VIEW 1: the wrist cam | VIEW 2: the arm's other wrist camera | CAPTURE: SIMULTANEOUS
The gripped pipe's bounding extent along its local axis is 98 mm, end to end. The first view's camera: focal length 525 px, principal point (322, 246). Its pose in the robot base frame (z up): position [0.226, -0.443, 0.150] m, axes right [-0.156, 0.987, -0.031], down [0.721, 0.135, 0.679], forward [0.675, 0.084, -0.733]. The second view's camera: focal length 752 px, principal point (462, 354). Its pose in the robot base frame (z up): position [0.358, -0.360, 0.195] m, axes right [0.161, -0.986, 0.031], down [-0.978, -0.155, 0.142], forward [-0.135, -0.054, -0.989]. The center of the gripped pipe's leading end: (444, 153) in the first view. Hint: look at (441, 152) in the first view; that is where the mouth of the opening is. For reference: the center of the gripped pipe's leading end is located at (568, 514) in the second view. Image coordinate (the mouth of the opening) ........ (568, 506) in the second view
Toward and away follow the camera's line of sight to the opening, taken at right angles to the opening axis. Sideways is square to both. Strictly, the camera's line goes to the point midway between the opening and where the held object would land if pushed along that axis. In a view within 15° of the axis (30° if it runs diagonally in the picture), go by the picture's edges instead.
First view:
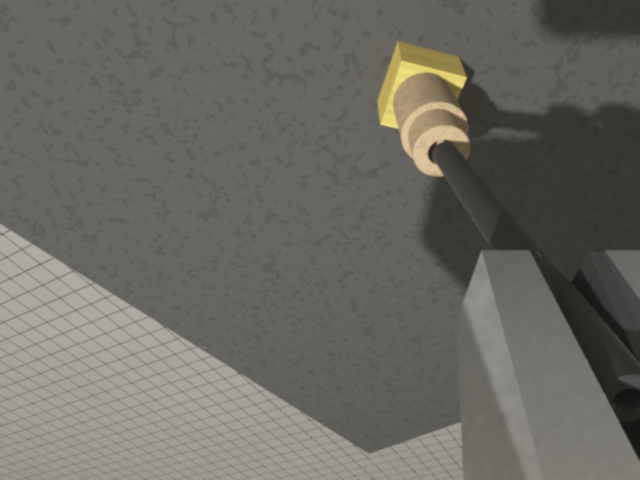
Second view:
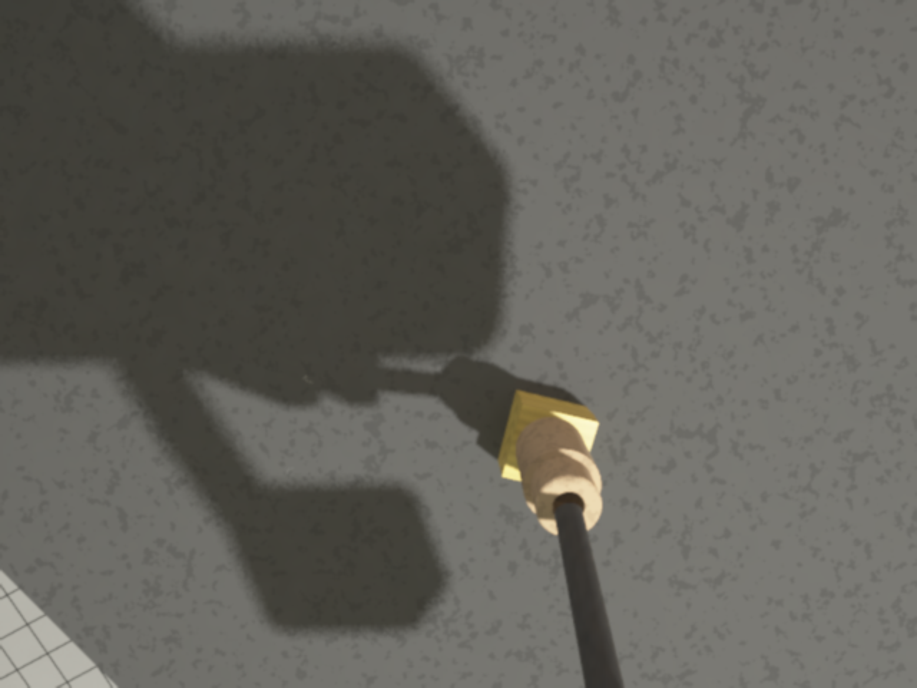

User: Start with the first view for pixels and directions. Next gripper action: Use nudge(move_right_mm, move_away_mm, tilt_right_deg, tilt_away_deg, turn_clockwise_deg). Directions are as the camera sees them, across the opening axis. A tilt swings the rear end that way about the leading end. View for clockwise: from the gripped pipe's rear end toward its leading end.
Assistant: nudge(-0.7, 0.7, -5, 10, 0)
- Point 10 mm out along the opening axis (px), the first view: (448, 169)
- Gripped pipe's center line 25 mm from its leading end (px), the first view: (466, 183)
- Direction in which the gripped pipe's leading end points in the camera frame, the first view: [0.00, -0.44, 0.90]
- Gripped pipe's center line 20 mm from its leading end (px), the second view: (580, 571)
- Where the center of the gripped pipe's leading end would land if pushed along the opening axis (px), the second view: (567, 510)
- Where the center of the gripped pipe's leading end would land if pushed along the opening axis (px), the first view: (443, 149)
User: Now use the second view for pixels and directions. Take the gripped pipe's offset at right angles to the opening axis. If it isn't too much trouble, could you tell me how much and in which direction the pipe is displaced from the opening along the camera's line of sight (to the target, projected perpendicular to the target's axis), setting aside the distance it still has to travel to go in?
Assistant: 0.7 mm away from the camera
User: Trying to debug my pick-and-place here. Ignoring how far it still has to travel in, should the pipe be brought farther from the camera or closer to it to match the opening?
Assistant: Closer
